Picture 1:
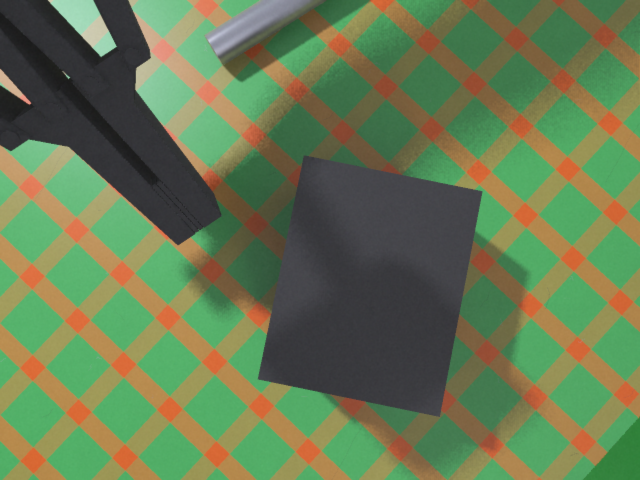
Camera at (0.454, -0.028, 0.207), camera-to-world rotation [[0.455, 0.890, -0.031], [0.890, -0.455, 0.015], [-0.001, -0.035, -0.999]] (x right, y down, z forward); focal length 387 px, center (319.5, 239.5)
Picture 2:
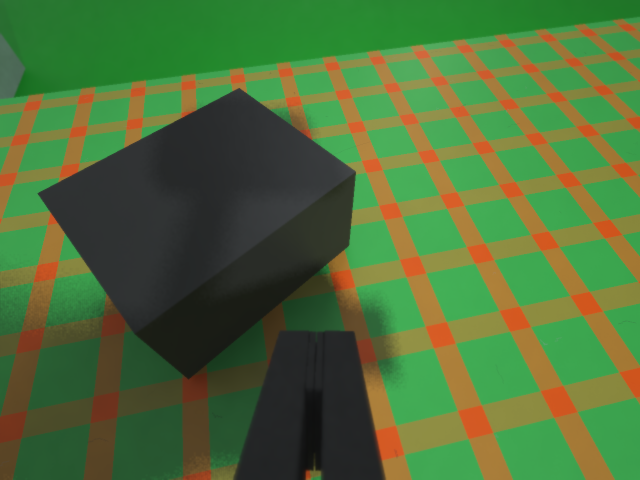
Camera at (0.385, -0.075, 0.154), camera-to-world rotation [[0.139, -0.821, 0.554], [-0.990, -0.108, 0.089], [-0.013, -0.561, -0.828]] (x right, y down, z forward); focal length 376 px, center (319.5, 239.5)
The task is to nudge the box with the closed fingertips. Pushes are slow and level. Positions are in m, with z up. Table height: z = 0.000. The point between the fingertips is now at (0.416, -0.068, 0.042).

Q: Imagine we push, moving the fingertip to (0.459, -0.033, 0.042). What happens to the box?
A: It slides along with almost no turn.

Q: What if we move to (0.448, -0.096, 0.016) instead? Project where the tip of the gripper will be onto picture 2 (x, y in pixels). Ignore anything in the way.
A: (401, 313)
